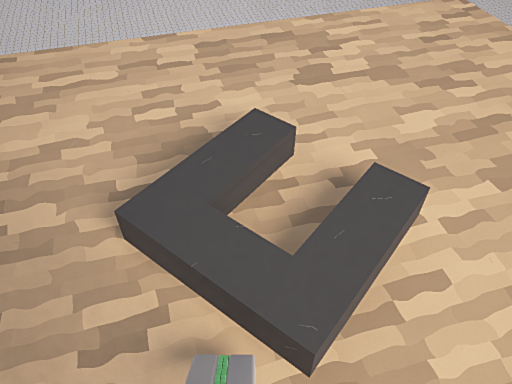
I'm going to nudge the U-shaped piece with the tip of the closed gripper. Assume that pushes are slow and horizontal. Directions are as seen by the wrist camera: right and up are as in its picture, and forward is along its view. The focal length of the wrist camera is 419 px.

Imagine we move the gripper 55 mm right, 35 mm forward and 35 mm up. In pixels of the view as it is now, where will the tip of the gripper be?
(357, 253)

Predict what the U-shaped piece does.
It slides, and turns counterclockwise by about 35° (seen from above).

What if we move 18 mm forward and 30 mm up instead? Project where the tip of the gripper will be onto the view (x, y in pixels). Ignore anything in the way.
(227, 272)
